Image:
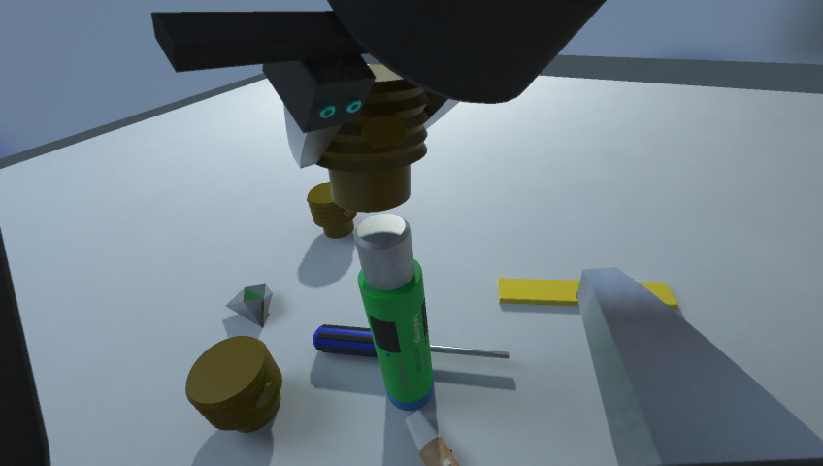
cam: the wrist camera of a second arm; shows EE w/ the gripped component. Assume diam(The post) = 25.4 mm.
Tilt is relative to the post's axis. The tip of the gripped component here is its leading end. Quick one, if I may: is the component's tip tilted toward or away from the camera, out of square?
Toward
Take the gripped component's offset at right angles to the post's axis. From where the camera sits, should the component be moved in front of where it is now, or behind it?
in front
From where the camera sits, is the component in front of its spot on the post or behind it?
behind
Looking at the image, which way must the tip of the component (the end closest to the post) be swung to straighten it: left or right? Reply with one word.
right
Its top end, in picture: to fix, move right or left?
left
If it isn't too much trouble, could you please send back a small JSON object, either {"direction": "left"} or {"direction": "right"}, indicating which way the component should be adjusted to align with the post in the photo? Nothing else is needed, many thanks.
{"direction": "right"}
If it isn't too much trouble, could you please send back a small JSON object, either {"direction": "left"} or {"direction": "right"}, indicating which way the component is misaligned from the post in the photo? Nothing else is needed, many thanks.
{"direction": "left"}
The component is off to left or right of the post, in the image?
Left
